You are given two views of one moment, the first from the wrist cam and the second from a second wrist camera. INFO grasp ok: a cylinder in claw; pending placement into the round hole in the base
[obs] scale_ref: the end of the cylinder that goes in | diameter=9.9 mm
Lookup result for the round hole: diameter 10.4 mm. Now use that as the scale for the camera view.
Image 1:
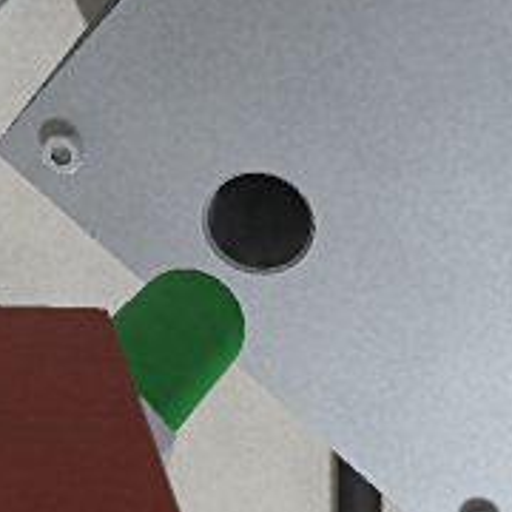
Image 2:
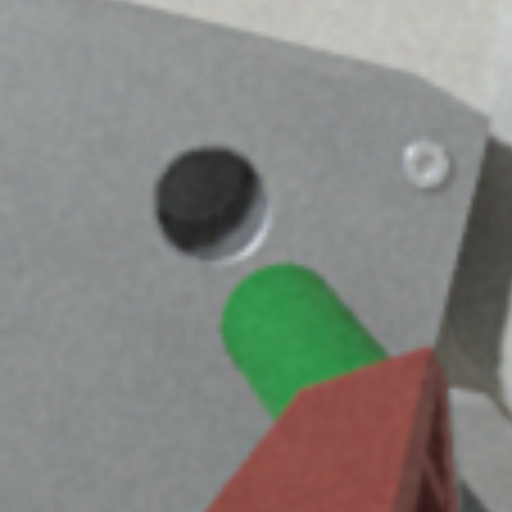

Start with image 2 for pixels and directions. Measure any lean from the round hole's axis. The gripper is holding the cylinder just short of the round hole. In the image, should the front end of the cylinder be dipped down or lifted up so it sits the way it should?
down
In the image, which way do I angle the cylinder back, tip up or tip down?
Tip down
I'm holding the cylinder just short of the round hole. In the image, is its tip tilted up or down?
Up
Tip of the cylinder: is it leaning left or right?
Left.
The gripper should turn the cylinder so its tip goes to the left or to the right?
So the tip goes to the right.
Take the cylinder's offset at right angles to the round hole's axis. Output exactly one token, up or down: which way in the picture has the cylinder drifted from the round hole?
down
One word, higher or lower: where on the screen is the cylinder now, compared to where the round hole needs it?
lower
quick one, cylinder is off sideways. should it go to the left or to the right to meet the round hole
to the left
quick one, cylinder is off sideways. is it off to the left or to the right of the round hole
to the right
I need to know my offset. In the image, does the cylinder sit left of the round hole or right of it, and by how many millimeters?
Right of it, 2 mm
